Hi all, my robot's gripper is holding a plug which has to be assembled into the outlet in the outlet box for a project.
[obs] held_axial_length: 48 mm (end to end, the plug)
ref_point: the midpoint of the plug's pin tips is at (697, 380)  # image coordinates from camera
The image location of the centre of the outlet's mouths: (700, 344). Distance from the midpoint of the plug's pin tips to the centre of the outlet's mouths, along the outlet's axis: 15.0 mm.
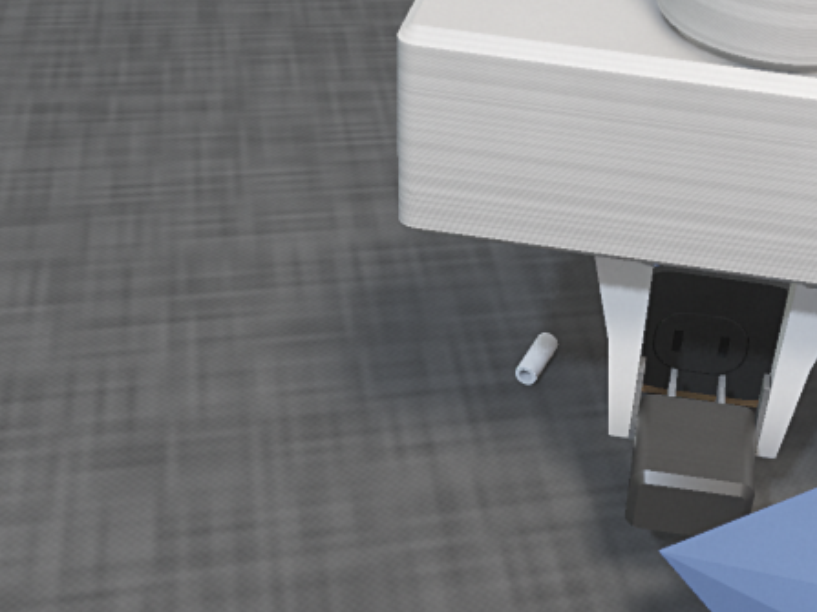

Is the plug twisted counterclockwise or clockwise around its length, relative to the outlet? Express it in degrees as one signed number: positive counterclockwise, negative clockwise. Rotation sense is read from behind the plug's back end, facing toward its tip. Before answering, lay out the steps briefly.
Across its tip, its midline runs from (670, 376) to (723, 383)
Matched to the outlet, that would run from (670, 376) to (723, 383)
So it's rolled about 0°
Answer: 0

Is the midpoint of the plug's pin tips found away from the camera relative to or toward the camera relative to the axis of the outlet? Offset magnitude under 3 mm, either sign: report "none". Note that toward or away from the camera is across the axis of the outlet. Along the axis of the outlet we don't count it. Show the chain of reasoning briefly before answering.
Tip at (697, 380), outlet at (700, 344)
Gap along the axis ≈ 15.0 mm
Pushed straight in, it lands at (699, 344)
Its miss has a component of 0.4 px away from the camera
Scale that way ≈ 2.86 px/mm
Offset = 0.4 / 2.86 = 0.1 mm
Answer: none

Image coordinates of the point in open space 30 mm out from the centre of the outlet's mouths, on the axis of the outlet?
(695, 418)

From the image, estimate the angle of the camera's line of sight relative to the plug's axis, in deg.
40 degrees

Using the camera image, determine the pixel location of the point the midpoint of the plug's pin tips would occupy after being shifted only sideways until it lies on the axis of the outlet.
(698, 379)

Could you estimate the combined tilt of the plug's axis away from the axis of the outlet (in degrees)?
0 degrees
